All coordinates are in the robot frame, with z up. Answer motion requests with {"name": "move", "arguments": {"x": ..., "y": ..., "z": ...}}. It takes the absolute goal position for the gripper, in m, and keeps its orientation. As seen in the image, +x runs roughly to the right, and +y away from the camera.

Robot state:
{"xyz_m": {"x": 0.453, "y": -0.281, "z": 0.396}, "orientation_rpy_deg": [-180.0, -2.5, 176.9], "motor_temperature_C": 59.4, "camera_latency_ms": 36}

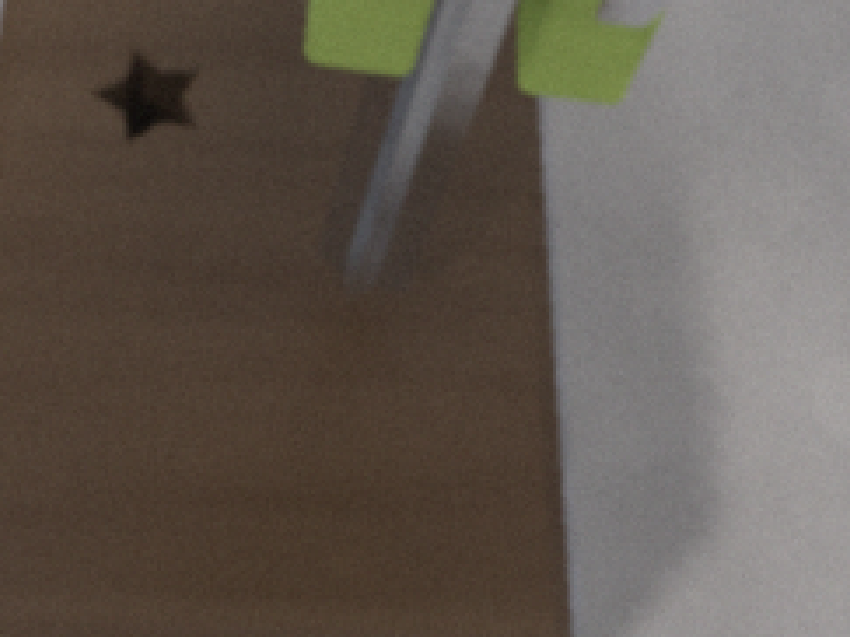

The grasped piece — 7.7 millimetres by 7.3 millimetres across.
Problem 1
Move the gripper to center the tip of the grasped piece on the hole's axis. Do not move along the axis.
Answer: {"name": "move", "arguments": {"x": 0.435, "y": -0.263, "z": 0.396}}
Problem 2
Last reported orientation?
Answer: [-180.0, -2.5, 176.9]
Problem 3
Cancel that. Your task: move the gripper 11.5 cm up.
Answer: {"name": "move", "arguments": {"x": 0.453, "y": -0.281, "z": 0.511}}
